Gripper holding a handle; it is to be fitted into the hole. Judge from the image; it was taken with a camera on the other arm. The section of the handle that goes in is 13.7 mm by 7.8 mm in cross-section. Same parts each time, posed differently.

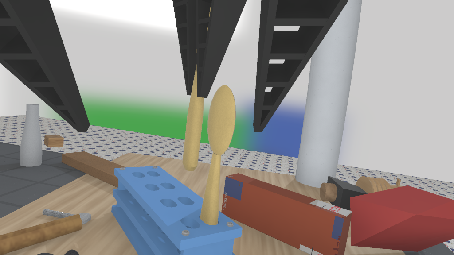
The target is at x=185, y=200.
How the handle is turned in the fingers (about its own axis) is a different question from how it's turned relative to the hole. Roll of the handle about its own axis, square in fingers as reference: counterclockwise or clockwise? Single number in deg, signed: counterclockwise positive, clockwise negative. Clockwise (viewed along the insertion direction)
0

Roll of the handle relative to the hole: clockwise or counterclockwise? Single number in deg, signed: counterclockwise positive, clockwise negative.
0

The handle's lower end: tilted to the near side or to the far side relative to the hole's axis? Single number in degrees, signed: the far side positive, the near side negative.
0

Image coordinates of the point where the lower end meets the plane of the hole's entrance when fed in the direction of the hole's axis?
x=185, y=200

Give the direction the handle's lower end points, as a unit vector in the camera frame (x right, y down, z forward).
[-0.12, 0.98, 0.14]

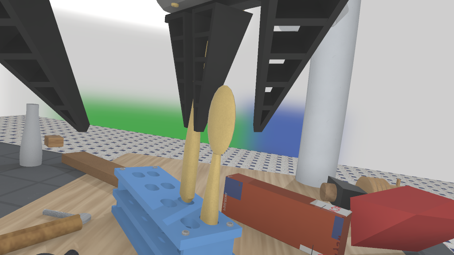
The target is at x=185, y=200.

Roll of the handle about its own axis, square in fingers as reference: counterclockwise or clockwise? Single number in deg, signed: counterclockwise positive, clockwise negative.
0

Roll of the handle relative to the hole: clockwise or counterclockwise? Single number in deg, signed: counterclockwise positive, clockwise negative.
0

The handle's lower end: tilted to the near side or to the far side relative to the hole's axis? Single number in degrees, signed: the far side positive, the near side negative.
0

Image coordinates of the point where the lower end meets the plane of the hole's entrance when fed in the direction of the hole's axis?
x=186, y=200

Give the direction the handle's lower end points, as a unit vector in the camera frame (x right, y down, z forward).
[-0.12, 0.98, 0.14]

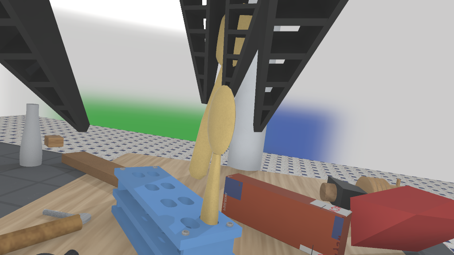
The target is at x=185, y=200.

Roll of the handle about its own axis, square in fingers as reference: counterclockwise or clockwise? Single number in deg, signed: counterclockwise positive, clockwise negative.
0

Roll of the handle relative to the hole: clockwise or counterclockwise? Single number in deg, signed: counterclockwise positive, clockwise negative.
25

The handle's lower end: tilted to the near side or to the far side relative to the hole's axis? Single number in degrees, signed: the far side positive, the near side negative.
0

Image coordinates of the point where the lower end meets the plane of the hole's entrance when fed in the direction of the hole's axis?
x=193, y=203

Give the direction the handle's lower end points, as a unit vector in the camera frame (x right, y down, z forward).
[-0.26, 0.96, 0.12]

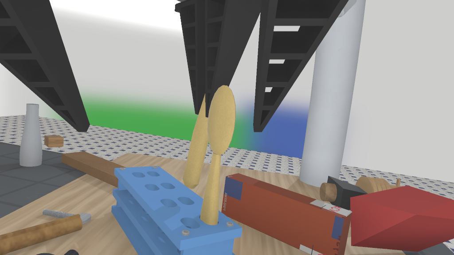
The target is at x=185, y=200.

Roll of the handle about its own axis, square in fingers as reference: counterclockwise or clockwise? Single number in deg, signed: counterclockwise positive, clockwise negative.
12

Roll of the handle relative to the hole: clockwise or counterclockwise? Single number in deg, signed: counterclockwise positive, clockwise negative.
12

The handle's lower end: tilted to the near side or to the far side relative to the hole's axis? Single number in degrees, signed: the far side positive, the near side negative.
-2

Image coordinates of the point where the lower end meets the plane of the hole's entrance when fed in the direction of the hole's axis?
x=187, y=200

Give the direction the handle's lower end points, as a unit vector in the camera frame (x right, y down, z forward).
[-0.23, 0.97, 0.10]

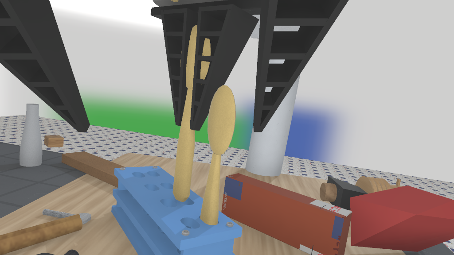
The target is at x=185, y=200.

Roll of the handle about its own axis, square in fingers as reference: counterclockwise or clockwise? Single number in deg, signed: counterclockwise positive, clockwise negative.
0

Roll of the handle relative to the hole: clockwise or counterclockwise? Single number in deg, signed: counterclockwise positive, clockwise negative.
15

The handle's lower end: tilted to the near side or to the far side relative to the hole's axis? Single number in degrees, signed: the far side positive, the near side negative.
0

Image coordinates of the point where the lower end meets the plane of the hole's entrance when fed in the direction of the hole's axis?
x=180, y=201

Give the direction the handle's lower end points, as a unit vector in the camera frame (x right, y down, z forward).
[-0.12, 0.98, 0.14]

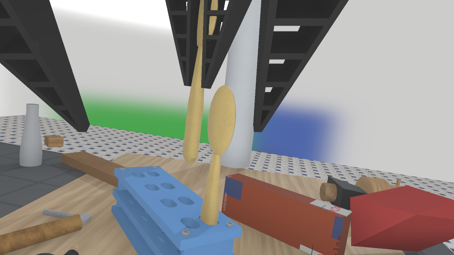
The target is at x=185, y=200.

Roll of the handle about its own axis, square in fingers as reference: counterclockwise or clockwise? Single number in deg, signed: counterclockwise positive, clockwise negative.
-26

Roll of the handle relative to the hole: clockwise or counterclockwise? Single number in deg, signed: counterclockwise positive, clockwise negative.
0

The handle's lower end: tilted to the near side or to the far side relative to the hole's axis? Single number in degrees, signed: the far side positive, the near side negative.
0

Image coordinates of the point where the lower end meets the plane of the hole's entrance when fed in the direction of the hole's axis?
x=185, y=200

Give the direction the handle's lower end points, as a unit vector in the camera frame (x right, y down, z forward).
[-0.12, 0.98, 0.14]

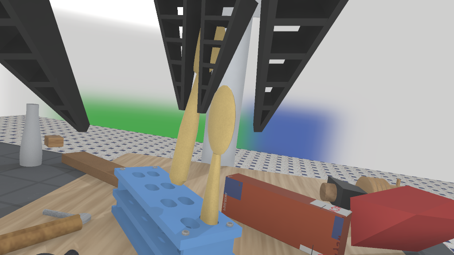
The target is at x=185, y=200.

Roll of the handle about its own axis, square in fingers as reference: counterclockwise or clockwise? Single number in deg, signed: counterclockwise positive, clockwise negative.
-7

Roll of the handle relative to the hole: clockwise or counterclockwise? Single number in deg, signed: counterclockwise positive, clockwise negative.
24

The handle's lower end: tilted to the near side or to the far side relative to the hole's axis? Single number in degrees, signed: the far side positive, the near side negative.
-6

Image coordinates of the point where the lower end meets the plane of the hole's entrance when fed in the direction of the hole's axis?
x=174, y=201

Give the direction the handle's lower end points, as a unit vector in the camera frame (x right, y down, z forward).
[-0.22, 0.98, 0.02]

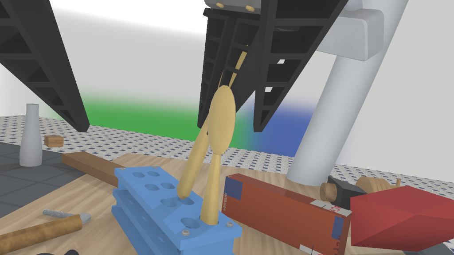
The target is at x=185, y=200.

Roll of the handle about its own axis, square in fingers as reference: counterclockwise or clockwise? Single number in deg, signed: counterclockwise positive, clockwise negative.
-6

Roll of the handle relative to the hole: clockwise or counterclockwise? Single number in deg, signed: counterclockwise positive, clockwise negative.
-6

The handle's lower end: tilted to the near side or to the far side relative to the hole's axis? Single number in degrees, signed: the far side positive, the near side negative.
5

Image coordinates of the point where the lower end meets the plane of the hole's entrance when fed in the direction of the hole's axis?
x=180, y=197

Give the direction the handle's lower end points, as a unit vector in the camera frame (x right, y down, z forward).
[-0.37, 0.91, 0.19]
